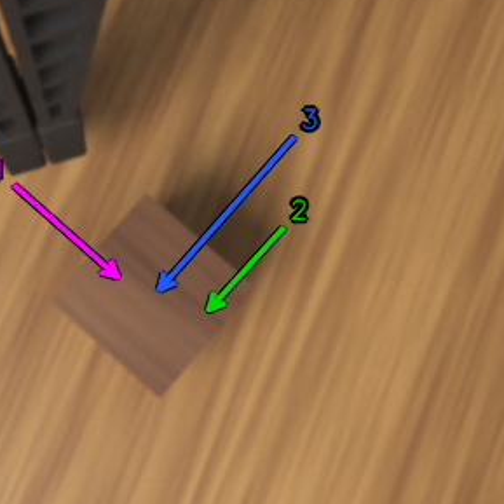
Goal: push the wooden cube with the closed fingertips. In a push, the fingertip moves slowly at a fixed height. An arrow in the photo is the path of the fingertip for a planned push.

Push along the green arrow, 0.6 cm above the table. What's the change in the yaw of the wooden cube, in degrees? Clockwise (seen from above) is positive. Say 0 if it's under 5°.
34
